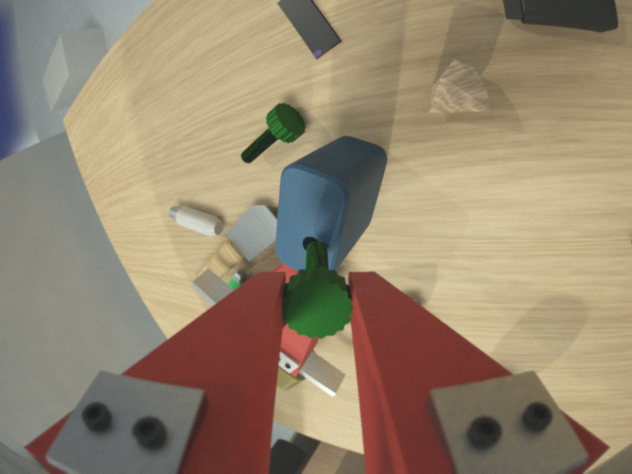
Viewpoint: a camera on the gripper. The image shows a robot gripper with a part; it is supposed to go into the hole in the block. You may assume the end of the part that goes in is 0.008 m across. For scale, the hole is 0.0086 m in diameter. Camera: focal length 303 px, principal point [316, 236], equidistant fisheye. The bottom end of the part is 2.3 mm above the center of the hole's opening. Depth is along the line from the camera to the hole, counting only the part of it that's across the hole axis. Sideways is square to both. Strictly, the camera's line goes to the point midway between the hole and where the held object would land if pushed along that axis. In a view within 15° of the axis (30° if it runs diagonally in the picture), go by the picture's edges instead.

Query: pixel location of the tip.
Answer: [316, 250]

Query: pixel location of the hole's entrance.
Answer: [312, 246]

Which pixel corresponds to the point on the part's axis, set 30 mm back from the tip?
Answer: [316, 293]

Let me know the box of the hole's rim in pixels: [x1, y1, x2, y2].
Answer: [302, 236, 322, 255]

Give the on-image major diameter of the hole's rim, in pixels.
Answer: 22 px

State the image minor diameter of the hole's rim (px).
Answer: 16 px

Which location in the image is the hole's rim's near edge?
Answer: [317, 240]

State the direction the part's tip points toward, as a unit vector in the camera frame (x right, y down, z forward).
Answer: [0.00, -0.37, 0.93]

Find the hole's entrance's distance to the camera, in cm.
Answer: 11.6 cm

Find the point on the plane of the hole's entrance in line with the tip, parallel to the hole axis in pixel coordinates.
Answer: [319, 247]

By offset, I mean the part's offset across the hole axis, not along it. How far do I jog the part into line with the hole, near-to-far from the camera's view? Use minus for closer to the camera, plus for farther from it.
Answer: +2 mm

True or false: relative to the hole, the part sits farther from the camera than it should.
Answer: False

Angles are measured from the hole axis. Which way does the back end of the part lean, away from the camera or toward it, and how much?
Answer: Toward the camera, 26 degrees.

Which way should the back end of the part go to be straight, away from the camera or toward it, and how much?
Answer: Away from the camera, 26 degrees.

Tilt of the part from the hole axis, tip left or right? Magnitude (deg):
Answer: Left, 16°

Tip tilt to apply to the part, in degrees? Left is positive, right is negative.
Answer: -16°

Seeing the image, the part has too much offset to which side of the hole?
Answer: The right

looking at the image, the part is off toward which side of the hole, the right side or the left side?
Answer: the right side
